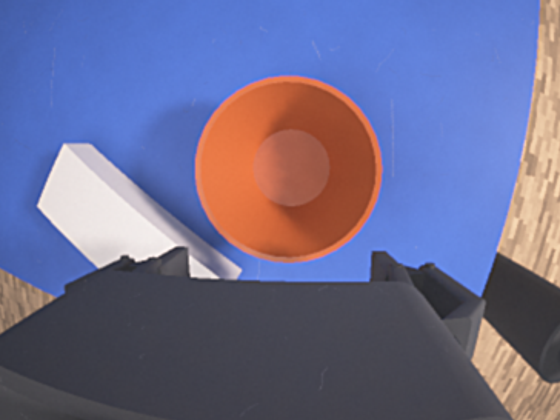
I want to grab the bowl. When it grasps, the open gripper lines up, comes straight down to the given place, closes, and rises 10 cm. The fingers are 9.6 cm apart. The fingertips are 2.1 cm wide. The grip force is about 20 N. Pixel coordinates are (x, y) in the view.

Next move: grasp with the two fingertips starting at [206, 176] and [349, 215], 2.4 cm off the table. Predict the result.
A finger hits the bowl on the way in.
